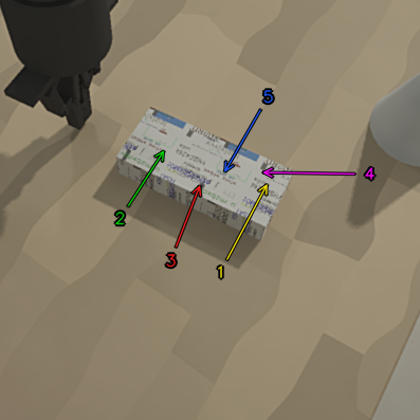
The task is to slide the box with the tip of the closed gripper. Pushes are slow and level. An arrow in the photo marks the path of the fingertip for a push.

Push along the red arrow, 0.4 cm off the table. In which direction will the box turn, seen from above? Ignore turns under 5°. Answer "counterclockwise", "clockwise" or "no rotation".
no rotation
